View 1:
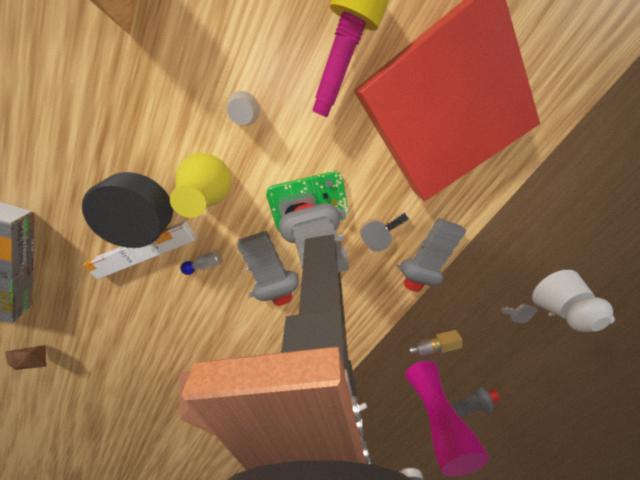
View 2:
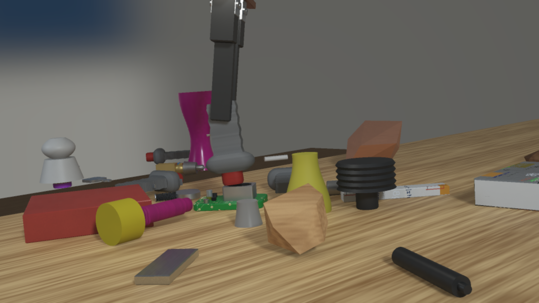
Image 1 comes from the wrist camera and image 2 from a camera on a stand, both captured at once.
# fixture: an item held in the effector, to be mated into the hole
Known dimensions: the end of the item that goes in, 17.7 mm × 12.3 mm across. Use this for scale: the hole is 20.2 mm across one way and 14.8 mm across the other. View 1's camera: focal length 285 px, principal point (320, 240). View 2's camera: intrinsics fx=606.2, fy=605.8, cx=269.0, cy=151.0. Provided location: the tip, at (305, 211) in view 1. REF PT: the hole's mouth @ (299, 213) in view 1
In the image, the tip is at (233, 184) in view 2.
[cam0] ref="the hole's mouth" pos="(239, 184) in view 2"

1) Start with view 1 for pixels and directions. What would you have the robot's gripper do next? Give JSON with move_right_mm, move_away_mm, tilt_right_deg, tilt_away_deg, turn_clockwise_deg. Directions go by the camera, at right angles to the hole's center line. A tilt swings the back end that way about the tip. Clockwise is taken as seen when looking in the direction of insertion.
{"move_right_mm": -4.5, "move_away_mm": 0.9, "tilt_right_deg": -5, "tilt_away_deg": -2, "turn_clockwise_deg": 0}

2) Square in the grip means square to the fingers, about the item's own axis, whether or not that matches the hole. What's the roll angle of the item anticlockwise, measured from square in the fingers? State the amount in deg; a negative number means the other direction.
0.0

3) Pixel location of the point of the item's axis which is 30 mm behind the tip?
(313, 232)

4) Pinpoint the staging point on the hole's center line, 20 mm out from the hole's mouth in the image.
(300, 226)

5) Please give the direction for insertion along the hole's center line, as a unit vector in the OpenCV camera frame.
[-0.11, -0.50, 0.86]

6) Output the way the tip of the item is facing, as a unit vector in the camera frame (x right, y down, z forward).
[-0.21, -0.52, 0.83]

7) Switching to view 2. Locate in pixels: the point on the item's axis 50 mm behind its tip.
(224, 123)

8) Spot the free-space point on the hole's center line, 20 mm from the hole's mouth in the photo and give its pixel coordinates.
(237, 160)

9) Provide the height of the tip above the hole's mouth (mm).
0.9 mm

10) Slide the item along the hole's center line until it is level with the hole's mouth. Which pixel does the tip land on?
(233, 185)

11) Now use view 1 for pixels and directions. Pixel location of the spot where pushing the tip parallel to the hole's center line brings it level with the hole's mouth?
(305, 211)

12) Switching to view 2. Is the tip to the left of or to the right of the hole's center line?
left

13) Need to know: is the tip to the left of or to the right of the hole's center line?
left
